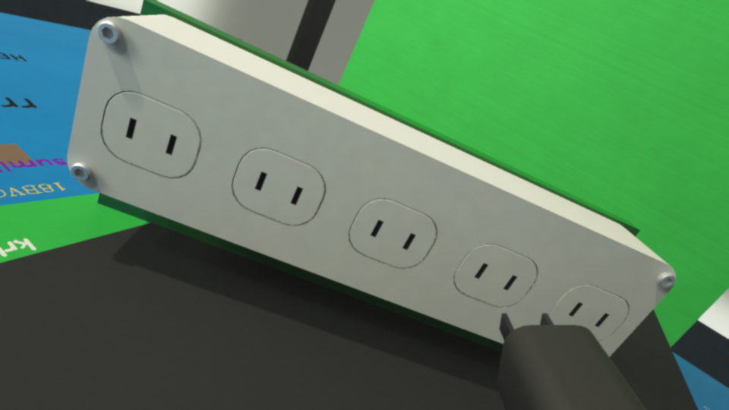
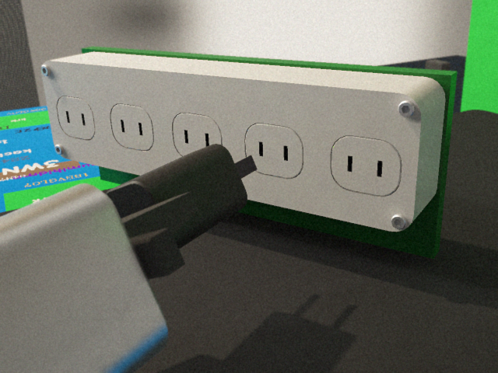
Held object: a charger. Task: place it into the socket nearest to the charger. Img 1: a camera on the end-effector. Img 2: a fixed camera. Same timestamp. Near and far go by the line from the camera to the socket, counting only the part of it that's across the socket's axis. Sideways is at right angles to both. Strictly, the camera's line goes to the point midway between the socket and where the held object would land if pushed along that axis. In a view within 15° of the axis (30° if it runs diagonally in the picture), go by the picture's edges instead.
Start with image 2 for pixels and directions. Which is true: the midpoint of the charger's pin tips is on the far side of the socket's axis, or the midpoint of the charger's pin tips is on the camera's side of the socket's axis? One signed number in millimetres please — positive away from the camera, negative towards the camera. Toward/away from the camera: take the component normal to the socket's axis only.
-1.0
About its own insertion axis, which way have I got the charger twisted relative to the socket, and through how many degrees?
Counterclockwise, through 25 degrees.
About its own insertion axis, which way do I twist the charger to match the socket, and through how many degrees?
Clockwise, through 25 degrees.
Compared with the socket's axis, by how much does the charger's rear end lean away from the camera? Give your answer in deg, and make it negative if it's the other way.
1
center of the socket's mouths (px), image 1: (495, 277)
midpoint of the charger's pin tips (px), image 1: (522, 320)
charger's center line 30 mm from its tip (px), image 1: (561, 397)
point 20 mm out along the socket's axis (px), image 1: (513, 311)
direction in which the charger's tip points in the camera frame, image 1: [0.00, -0.41, 0.91]
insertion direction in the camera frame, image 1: [-0.01, -0.42, 0.91]
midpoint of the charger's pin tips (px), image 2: (241, 166)
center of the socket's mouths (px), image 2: (273, 151)
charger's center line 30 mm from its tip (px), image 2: (195, 191)
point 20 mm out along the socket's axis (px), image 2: (248, 164)
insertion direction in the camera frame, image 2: [0.54, -0.34, 0.77]
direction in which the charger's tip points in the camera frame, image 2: [0.55, -0.33, 0.76]
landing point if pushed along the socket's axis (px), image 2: (273, 148)
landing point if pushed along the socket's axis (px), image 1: (498, 274)
